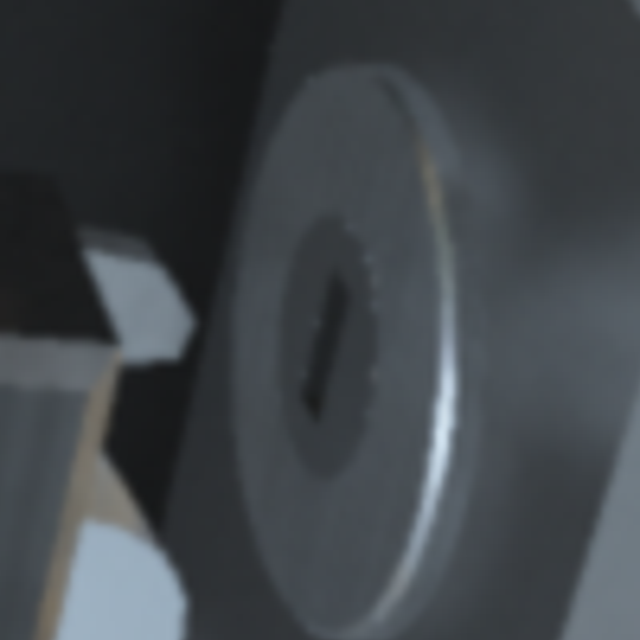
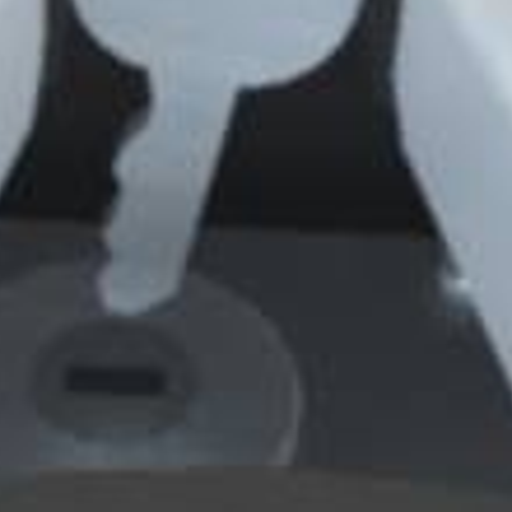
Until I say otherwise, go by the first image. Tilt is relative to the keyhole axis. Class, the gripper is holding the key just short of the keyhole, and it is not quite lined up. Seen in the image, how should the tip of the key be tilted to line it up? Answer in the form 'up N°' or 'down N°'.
up 7°
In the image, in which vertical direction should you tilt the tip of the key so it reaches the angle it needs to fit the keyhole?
Up
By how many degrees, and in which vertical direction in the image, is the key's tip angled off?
7° down
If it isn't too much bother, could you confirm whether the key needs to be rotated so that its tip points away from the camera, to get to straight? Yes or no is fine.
No
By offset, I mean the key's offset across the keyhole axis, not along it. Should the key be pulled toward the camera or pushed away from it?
pulled
